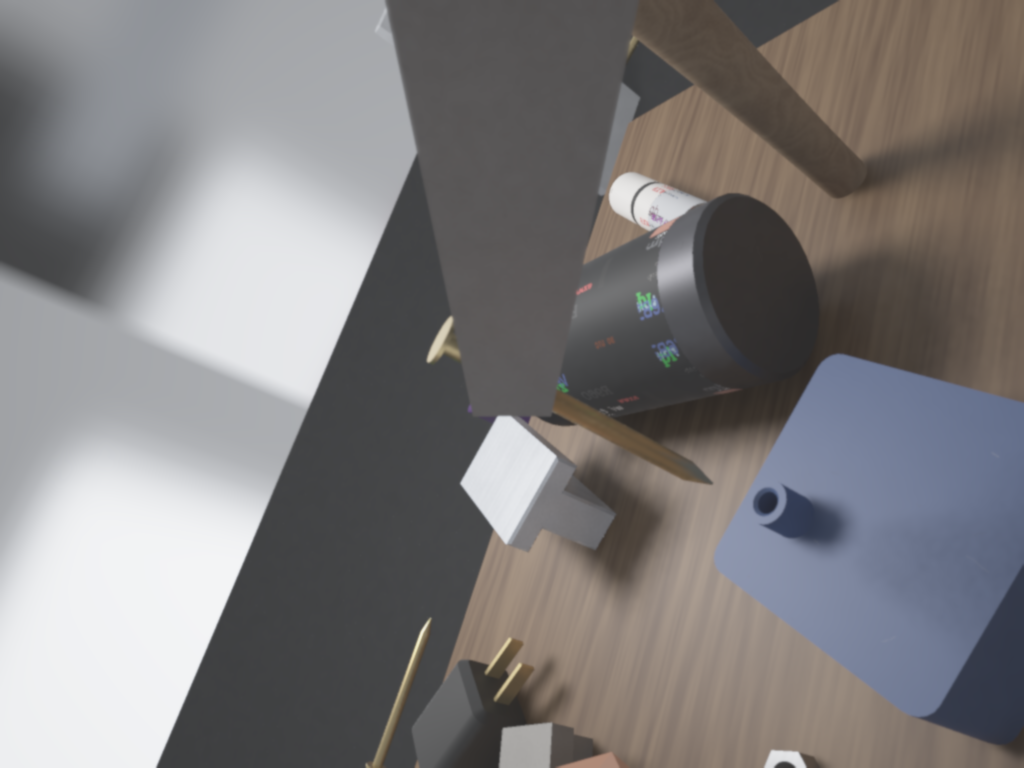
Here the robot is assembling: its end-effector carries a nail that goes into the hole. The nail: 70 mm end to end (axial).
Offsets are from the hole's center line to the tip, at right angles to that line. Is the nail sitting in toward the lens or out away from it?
out

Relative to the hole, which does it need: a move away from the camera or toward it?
toward

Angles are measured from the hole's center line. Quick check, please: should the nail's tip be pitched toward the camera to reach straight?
No

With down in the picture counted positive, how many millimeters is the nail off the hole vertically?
2.0 mm
